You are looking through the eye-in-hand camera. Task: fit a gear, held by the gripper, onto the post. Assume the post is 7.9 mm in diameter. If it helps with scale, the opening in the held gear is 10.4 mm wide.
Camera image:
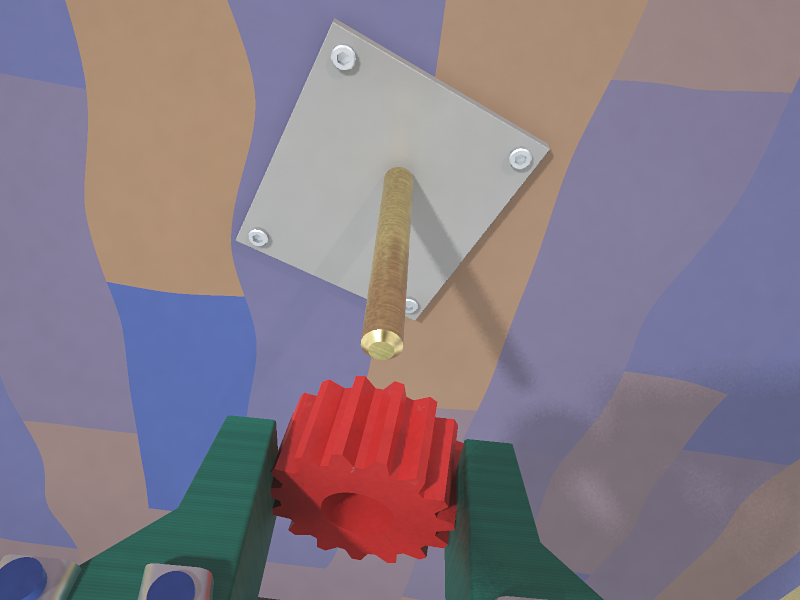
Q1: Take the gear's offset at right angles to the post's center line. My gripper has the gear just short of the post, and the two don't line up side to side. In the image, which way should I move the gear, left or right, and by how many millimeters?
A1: Left, 1 mm

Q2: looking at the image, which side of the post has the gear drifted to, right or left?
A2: right

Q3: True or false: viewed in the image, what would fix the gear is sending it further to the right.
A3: False

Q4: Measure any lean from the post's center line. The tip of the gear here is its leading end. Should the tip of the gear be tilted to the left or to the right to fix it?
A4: The tip should be tilted to the left.
